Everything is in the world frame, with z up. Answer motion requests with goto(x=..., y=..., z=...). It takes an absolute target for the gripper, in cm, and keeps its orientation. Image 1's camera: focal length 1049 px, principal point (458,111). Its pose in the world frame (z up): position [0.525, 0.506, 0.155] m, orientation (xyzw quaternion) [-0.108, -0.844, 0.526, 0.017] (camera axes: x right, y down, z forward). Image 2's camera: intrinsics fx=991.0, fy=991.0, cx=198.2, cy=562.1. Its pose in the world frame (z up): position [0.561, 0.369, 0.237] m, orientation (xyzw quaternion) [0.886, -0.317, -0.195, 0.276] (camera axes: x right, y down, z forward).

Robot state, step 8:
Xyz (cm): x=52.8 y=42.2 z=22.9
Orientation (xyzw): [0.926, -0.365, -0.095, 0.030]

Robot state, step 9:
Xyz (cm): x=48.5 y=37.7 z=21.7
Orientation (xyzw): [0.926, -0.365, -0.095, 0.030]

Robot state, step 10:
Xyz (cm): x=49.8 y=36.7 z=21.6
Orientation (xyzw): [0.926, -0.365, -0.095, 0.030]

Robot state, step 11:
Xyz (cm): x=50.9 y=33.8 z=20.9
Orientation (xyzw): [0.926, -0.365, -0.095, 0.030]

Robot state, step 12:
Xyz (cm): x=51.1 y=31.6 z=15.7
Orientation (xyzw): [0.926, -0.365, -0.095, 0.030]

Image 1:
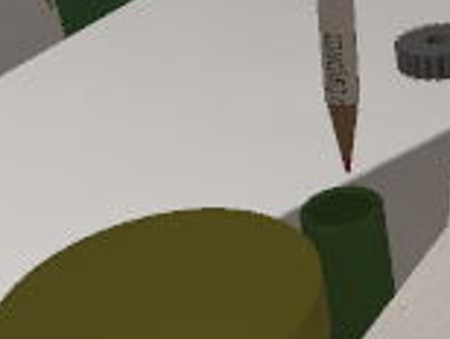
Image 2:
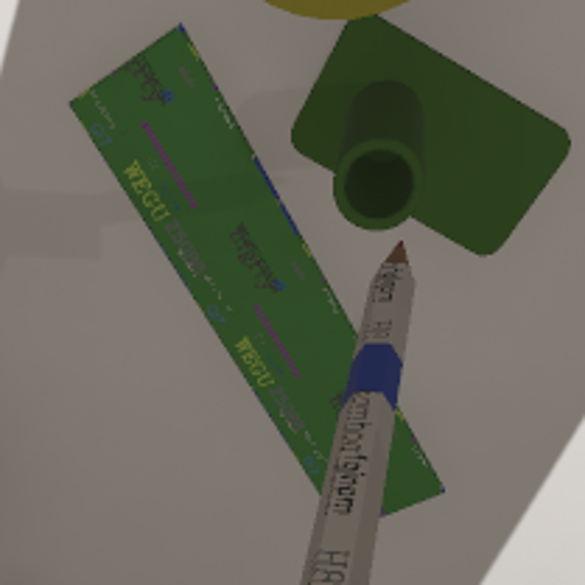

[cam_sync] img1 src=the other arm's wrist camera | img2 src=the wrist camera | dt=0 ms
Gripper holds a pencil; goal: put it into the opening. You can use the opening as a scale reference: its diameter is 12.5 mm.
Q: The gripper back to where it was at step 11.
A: goto(x=50.9, y=33.8, z=20.9)
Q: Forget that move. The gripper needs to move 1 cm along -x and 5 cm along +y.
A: goto(x=50.1, y=36.6, z=15.7)
